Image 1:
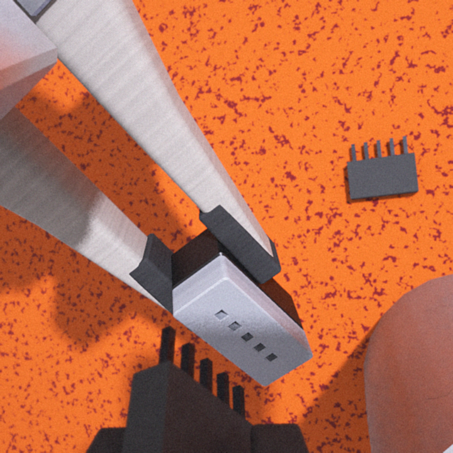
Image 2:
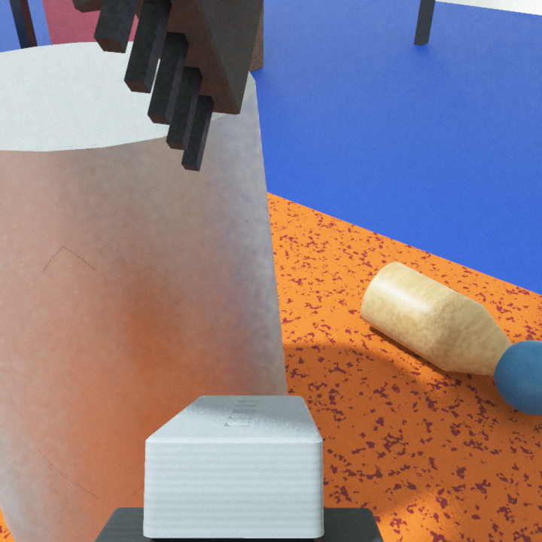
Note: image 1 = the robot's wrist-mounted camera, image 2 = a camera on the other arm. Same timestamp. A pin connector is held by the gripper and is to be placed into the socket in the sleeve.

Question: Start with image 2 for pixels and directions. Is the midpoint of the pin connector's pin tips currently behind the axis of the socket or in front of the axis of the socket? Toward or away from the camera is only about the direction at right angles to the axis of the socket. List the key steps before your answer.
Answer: Image 2: leading end at x=158, y=119, socket at x=244, y=411
Image 1: leading end at x=206, y=361, socket at x=247, y=338
Let g be the gap along the axis, d the offset away from image 2's camera, and s the offset to the right in image 2
s ≈ -8.7 mm
In image 2 it looks 23.1 mm out along the axis: 0.99 g + 0.13 d + 0.01 s = 23.1
In image 1 it looks -7.3 mm across the axis (right is positive): 0.58 d - 0.82 s = -7.3
Solving: g = 26.7 mm, d = -24.9 mm
So: In front
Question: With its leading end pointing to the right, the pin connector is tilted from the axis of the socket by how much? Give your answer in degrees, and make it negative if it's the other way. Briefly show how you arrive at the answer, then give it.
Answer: Leading end at x=158, y=119
10 mm back along its center line: x=184, y=11
If it were straight, that would be at x=161, y=5
The difference has a component of 22.3 px to the right
At about 12.02 px/mm, that's 22.3 / 12.02 = 1.9 mm
Its tail end leans asin(1.9 / 10) = 11° that way, so its leading end points to the left
So: -11
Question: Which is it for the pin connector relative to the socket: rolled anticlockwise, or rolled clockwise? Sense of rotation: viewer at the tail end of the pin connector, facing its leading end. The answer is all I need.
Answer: Clockwise
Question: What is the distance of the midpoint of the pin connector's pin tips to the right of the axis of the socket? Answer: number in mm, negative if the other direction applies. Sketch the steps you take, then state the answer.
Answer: Leading end at x=158, y=119, socket at x=244, y=411
Gap along the axis ≈ 26.6 mm
Pushed straight in, it lands at x=150, y=456
Its miss has a component of 88.2 px to the left
Scale that way ≈ 10.14 px/mm
Offset = 88.2 / 10.14 = 8.7 mm
So: -8.7
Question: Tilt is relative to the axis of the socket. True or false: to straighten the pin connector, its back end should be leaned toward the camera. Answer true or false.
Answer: true
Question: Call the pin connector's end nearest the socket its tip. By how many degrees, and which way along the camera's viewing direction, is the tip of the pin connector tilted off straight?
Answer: 2° toward the camera
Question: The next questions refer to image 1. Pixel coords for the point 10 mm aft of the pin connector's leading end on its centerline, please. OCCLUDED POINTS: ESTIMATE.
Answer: x=205, y=421
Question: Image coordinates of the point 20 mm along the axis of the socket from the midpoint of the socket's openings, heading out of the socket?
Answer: x=263, y=410
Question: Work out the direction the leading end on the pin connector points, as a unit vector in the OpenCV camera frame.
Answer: [-0.02, -0.67, 0.74]
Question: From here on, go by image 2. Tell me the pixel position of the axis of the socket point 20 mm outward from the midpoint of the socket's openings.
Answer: x=245, y=249
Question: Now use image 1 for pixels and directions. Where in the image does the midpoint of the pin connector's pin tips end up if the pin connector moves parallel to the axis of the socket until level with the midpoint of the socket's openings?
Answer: x=195, y=262
